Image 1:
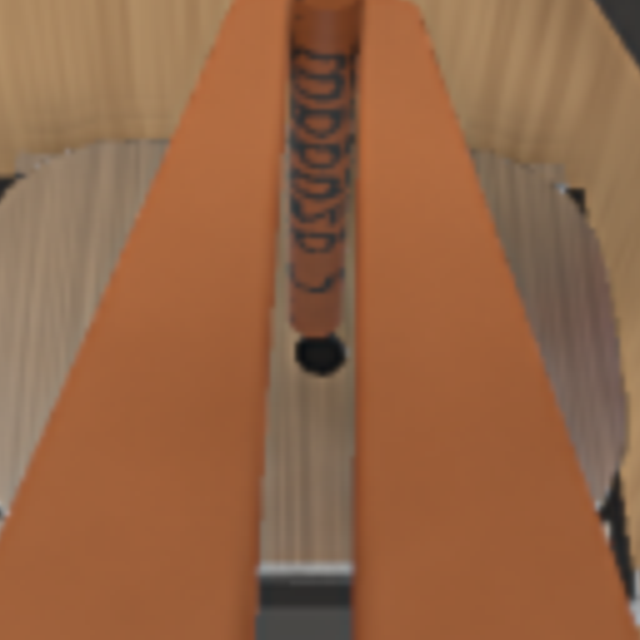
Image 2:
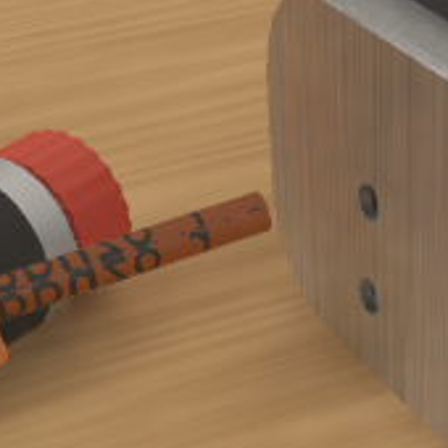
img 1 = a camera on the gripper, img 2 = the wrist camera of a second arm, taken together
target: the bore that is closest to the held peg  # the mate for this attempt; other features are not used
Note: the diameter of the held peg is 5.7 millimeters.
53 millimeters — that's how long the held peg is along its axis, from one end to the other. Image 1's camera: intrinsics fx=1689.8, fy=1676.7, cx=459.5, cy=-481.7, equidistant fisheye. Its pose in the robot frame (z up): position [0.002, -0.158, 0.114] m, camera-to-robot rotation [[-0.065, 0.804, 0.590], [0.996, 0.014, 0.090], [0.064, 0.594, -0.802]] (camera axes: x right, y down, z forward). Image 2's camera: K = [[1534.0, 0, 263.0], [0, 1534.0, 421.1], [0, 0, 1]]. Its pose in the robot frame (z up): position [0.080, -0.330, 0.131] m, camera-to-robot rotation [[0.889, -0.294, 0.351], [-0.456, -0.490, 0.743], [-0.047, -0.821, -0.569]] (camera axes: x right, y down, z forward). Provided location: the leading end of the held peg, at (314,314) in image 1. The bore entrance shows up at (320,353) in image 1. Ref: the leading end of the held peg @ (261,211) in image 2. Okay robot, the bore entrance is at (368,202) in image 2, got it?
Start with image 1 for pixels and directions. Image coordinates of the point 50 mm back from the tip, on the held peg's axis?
(326,7)
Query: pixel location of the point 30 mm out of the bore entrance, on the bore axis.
(331,227)
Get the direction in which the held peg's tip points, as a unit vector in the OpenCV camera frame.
[-0.08, 0.84, 0.53]
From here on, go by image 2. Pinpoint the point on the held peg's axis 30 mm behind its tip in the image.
(60,278)
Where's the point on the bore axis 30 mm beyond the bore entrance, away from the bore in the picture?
(176,252)
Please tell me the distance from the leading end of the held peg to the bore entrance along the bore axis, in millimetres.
17.5 mm
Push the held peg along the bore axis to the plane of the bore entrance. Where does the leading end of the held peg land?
(372,182)
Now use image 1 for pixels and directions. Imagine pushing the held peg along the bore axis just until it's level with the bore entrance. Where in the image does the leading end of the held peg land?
(309,381)
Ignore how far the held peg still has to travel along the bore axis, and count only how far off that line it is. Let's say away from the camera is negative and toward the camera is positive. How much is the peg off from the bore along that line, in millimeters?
+3.7 mm
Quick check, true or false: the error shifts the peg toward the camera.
True
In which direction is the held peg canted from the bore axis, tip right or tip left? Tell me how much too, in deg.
Right, 1.1 degrees
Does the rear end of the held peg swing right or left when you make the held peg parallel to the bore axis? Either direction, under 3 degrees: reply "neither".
neither
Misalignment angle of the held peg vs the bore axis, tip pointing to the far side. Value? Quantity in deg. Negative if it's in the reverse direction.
-3.8
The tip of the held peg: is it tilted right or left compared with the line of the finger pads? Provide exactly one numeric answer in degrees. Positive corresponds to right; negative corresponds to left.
0.0
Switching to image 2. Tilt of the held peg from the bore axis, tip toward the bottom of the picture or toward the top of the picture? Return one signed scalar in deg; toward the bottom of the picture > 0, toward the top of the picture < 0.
-3.8
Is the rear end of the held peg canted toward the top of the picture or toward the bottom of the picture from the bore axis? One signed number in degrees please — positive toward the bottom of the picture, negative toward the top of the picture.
3.8
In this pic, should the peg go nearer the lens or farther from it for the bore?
Farther
